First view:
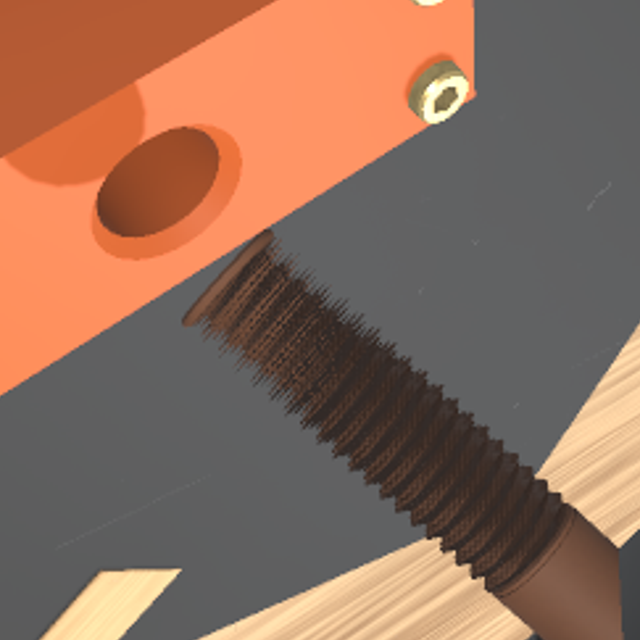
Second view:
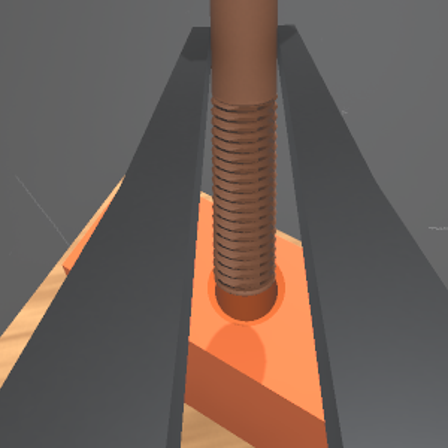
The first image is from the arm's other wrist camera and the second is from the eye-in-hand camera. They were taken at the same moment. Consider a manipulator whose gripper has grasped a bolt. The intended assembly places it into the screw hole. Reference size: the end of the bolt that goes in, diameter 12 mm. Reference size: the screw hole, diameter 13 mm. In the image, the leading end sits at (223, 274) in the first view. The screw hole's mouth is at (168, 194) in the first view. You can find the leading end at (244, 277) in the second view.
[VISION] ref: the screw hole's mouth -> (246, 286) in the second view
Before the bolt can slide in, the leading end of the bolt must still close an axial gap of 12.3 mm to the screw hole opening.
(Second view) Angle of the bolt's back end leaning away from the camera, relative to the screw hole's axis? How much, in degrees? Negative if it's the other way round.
30
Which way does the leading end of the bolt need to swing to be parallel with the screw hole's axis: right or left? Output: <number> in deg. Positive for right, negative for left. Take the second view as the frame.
1
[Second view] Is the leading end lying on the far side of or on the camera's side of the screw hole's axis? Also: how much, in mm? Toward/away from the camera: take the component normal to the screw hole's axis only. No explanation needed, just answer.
3.8 mm to the camera's side
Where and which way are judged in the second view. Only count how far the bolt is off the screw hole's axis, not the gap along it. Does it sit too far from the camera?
No.
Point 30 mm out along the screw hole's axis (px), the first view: (364, 421)
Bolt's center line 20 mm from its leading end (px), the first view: (393, 426)
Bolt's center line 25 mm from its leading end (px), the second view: (244, 157)
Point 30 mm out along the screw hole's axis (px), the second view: (244, 212)
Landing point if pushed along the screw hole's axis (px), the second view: (245, 304)
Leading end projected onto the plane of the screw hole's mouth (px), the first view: (144, 181)
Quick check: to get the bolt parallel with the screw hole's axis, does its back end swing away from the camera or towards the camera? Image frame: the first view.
Towards
